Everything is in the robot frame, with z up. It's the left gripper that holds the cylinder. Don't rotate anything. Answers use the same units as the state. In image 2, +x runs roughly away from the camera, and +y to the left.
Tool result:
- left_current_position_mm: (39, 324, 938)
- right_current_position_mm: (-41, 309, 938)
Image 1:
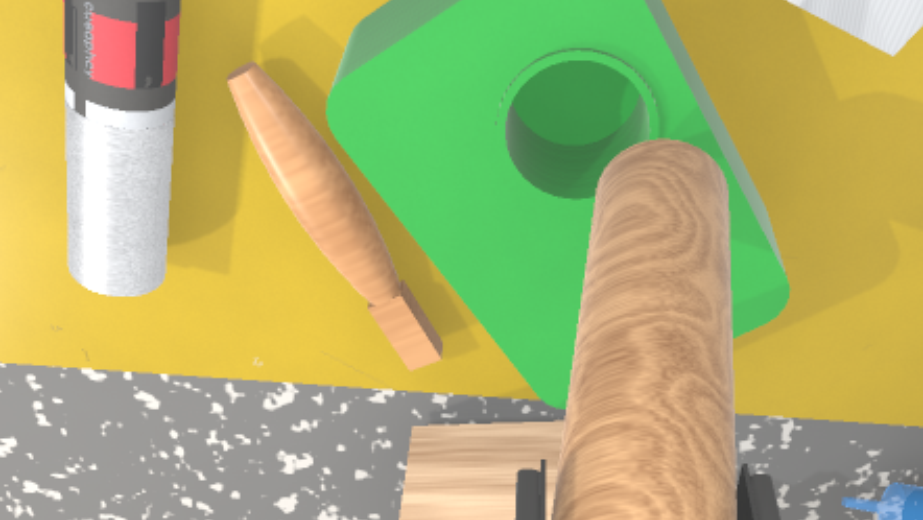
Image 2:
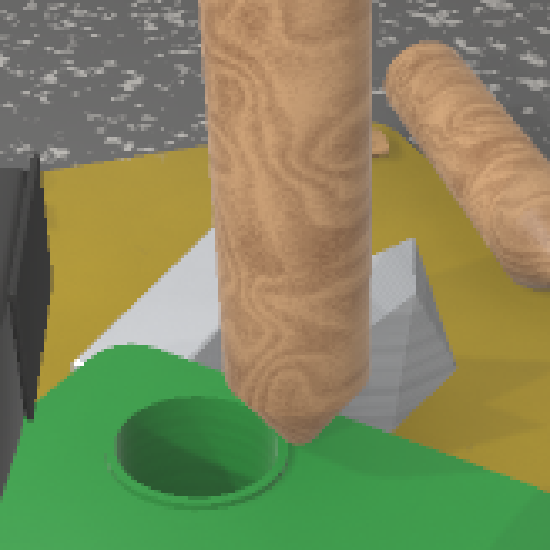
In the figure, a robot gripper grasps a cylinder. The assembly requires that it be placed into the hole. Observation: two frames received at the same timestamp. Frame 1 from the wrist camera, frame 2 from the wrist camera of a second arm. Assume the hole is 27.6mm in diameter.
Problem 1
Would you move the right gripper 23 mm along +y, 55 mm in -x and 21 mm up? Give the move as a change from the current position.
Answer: (-55, 23, 21)

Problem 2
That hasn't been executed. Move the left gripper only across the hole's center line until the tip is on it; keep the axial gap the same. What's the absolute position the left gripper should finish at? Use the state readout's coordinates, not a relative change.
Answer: (35, 341, 938)
